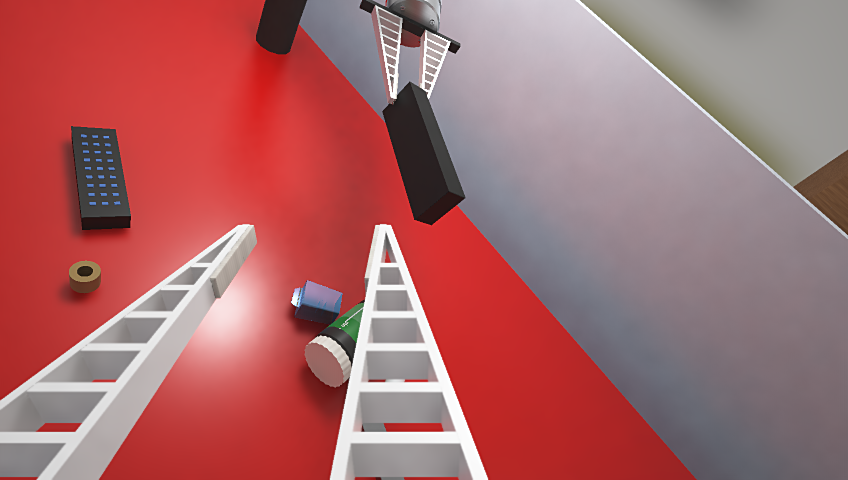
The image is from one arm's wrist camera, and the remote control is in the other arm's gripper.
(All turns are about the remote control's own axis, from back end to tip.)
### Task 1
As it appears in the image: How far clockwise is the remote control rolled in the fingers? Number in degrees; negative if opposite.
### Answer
15
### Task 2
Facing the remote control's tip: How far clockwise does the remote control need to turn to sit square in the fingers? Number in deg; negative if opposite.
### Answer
-15
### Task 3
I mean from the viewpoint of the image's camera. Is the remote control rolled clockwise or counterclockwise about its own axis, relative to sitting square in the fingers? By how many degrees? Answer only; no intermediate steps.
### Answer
clockwise, 15 degrees
